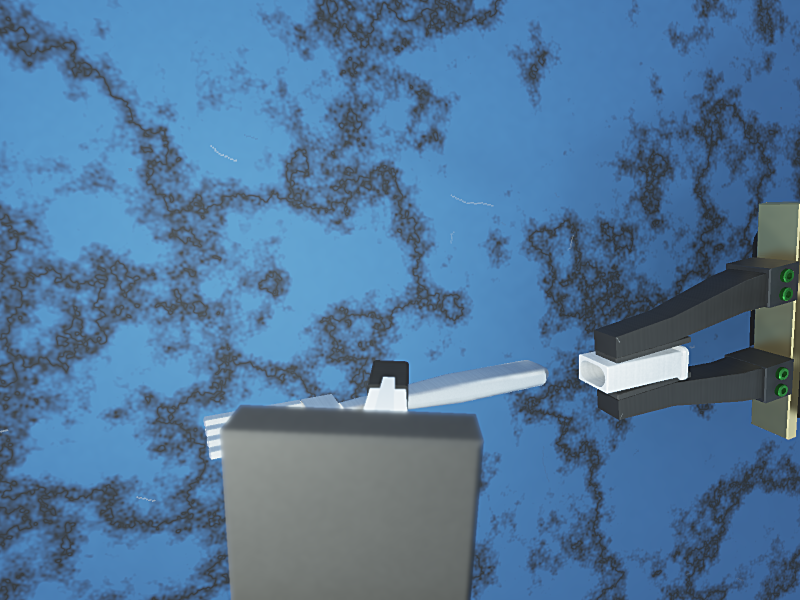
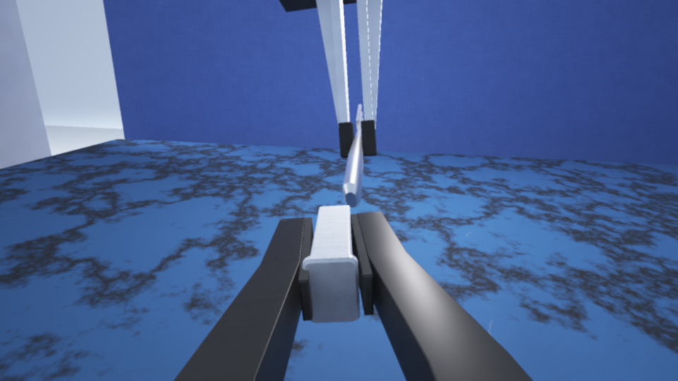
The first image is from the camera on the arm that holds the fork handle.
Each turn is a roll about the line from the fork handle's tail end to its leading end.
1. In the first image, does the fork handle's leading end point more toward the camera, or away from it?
Away
